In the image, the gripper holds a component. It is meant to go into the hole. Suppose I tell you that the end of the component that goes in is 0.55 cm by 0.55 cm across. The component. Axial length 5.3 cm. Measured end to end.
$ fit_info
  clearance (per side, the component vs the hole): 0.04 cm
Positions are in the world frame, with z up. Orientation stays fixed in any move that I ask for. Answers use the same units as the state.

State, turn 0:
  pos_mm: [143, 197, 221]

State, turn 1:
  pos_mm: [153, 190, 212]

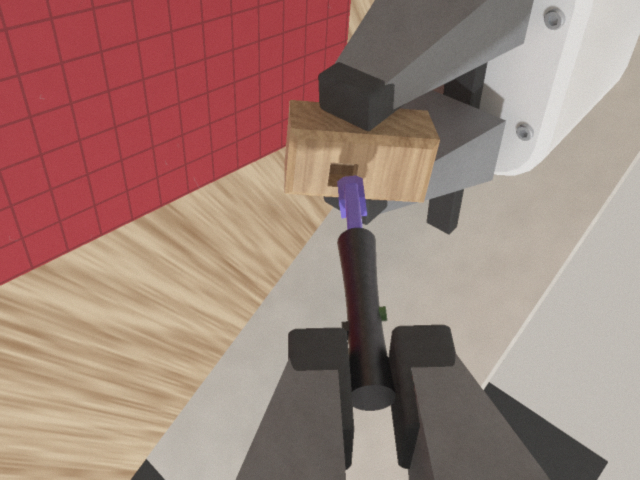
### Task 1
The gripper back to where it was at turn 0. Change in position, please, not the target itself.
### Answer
[-10, 7, 9]
